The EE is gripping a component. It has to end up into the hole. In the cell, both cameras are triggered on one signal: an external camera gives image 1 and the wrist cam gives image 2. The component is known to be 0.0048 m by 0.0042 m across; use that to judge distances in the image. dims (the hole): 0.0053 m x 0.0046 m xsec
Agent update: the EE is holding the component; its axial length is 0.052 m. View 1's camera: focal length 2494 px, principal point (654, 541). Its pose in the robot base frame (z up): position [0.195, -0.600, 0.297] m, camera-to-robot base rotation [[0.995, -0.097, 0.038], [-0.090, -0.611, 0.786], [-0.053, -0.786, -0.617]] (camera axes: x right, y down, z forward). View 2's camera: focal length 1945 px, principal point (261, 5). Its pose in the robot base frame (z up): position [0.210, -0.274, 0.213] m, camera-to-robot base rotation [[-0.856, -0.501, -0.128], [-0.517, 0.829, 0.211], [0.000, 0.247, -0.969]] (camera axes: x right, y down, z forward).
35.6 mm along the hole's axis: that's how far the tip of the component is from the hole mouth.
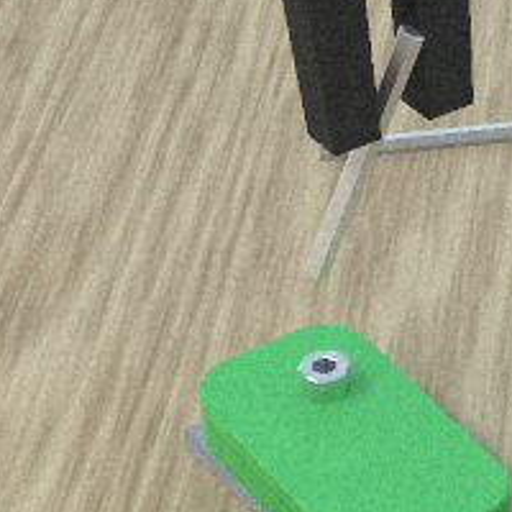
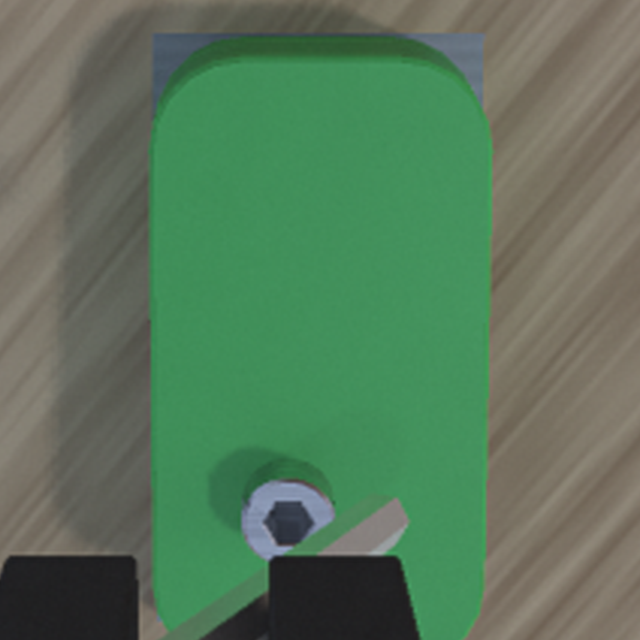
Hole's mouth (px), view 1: (324, 364)
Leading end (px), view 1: (315, 272)
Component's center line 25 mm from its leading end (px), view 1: (360, 161)
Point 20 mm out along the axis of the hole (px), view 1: (315, 283)
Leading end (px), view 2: (384, 518)
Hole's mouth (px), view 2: (288, 524)
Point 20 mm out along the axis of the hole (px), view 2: (291, 609)
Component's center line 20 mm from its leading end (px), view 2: (307, 574)
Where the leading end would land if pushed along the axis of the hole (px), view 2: (363, 380)
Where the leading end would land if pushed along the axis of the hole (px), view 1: (332, 422)
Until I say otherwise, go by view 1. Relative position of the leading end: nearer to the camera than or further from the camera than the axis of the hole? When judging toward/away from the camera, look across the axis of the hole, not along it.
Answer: Nearer
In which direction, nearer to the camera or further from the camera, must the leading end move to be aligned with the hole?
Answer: Further
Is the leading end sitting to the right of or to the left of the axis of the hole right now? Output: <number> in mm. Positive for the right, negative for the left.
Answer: 0.3
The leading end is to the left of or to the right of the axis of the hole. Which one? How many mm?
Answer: 0.3 mm right
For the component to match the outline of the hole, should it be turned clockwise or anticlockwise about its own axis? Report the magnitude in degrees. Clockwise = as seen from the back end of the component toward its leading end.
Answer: 0°
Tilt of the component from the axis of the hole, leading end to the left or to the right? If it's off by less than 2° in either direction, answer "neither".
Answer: Left
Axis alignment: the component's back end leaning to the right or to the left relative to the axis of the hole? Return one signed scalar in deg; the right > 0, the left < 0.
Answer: 23
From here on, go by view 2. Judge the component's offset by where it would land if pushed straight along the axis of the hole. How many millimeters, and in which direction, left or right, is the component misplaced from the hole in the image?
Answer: 9.3 mm, right
